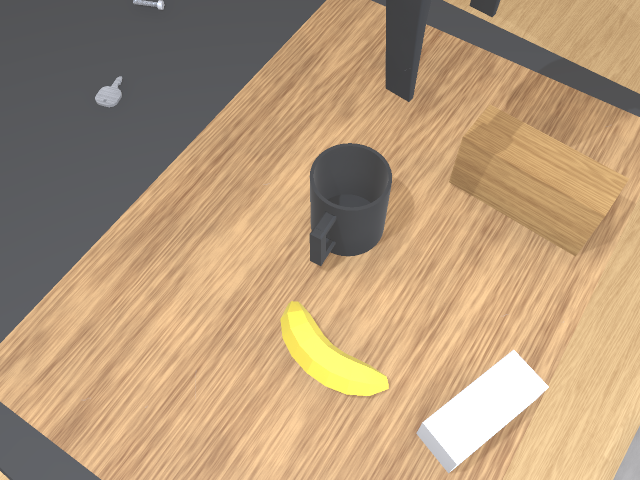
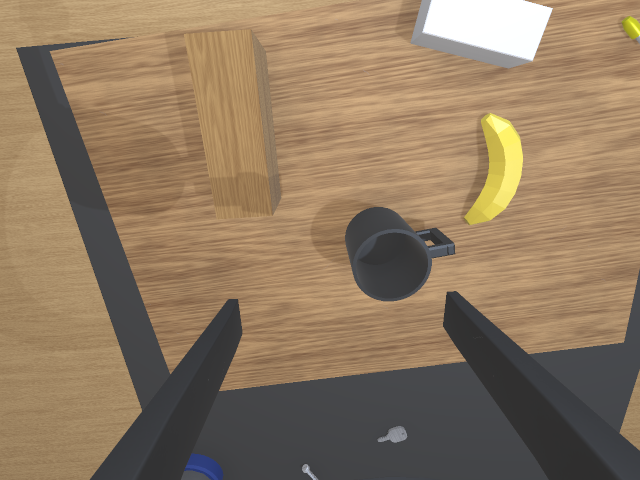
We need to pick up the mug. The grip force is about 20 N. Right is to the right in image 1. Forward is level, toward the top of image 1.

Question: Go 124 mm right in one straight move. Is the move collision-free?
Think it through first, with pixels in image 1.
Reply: Path of the gripper's tip: [442, 49] to [606, 49]
Height above the table: 218 mm to 218 mm
Nothing is in the way.
Answer: Yes
